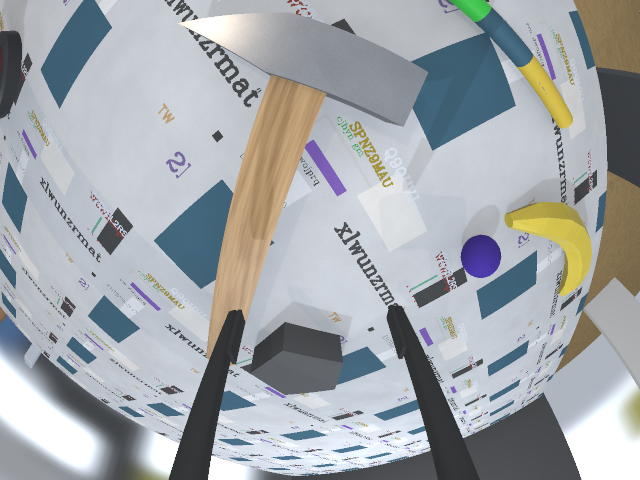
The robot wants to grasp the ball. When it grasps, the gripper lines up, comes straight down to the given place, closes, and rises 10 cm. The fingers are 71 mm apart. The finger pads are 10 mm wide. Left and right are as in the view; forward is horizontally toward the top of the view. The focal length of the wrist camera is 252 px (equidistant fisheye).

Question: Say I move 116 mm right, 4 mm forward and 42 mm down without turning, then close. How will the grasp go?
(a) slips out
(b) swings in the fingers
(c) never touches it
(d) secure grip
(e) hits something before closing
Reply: d

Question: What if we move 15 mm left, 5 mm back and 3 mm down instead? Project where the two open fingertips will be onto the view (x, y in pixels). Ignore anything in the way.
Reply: (219, 316) and (355, 315)

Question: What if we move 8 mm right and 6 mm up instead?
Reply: (256, 325) and (405, 319)

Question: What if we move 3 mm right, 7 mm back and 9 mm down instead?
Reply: (255, 313) and (387, 308)
